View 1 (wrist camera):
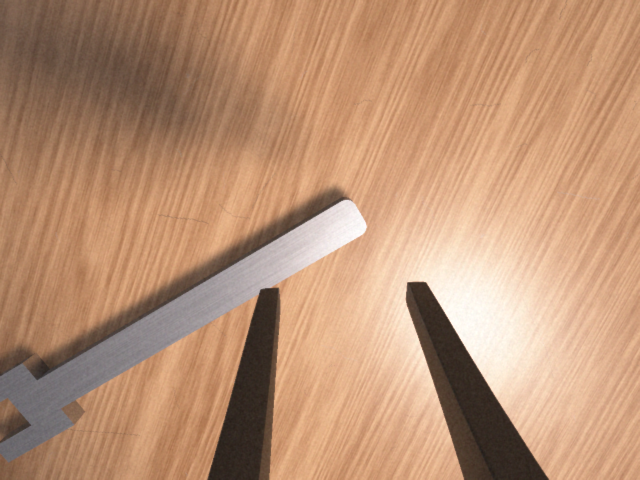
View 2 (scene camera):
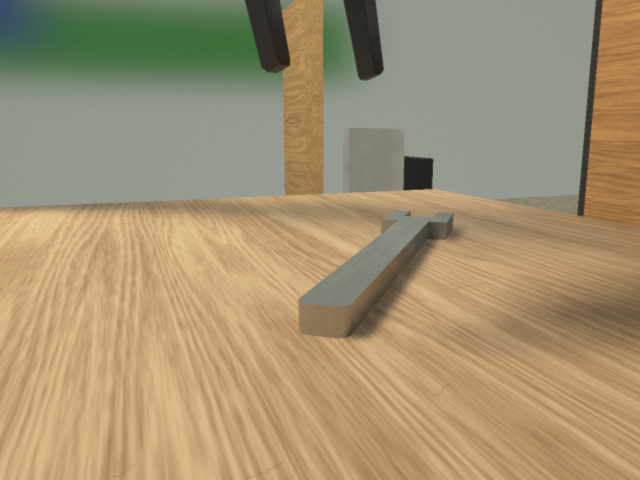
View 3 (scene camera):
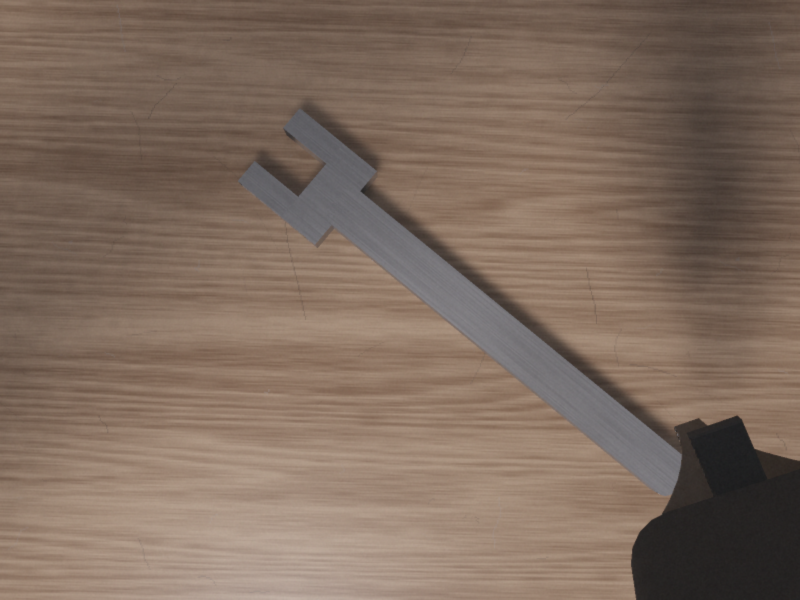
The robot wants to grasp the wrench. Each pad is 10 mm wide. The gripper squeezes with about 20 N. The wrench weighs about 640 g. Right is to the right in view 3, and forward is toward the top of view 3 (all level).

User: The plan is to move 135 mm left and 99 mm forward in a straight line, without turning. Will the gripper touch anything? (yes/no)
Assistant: no
